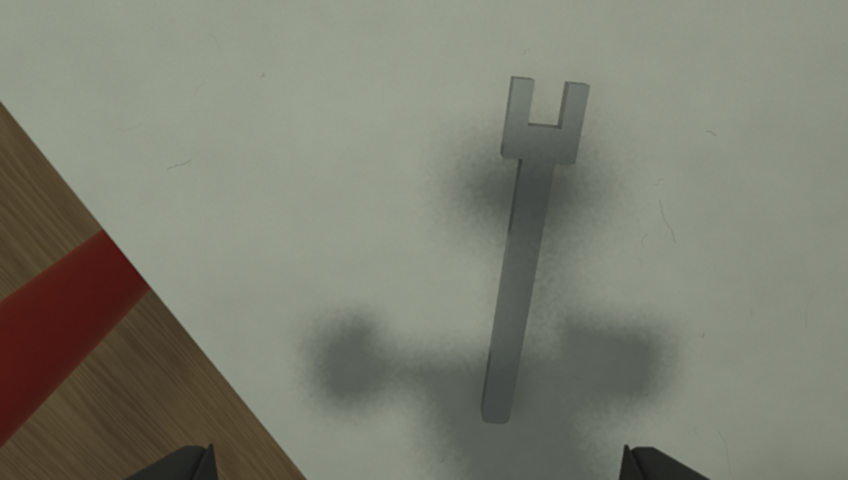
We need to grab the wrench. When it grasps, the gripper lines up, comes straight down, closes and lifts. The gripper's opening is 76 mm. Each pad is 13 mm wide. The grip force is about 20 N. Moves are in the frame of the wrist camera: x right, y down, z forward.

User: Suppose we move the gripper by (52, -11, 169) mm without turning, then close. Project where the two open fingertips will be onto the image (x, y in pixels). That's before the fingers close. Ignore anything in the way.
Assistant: (451, 308) and (611, 309)

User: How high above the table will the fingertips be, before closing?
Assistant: 6 mm

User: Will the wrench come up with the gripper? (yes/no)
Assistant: yes

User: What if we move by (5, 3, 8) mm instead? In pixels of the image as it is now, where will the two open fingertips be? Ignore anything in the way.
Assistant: (255, 468) and (629, 469)

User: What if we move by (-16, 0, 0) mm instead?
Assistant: (130, 470) and (533, 471)
